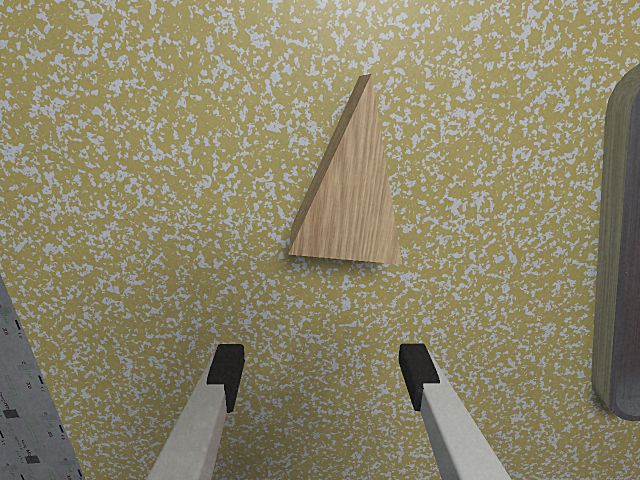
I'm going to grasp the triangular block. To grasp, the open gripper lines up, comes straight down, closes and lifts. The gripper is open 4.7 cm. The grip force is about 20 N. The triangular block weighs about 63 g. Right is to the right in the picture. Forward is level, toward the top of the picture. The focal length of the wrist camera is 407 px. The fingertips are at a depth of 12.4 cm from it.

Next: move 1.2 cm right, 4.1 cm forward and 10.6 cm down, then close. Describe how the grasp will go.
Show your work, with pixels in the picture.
Open fingertips: (292, 158) and (384, 159)
Their height above the table: 1.7 cm
Way in: clear.
The fingers overlap it by 2.8 cm from their tips.
Width at the pads: 2.7 cm
Once gripped, the pads press on it about 20° from head-on.
Weight: about 63 g
Center of mass: (349, 192), 1.6 cm horizontally from the middle of where it's gripped
The pads can hold that.
Answer: It's held firmly, and lifts cleanly.

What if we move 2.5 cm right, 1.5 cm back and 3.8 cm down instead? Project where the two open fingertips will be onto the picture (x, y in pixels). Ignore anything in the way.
(323, 326) and (438, 326)
